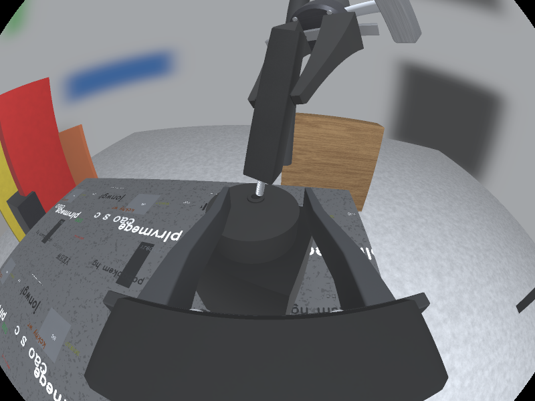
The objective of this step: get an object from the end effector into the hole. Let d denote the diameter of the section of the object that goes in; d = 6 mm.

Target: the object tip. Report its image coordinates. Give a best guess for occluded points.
[259, 193]
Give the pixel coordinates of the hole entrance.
[255, 196]
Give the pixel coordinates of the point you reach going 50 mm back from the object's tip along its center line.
[270, 131]
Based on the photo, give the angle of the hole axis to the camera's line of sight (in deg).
56 deg
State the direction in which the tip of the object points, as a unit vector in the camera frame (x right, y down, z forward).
[-0.16, 0.74, 0.65]
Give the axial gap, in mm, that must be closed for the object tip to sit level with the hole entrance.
4 mm
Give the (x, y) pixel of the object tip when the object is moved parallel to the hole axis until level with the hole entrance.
[259, 198]
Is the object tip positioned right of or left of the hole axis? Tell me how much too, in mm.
Right, 3 mm
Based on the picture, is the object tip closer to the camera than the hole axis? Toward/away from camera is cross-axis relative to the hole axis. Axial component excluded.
Yes
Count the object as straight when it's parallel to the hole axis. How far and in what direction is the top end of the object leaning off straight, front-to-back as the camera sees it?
7° toward the camera
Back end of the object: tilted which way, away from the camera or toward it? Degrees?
Toward the camera, 7°
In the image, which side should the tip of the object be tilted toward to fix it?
Right
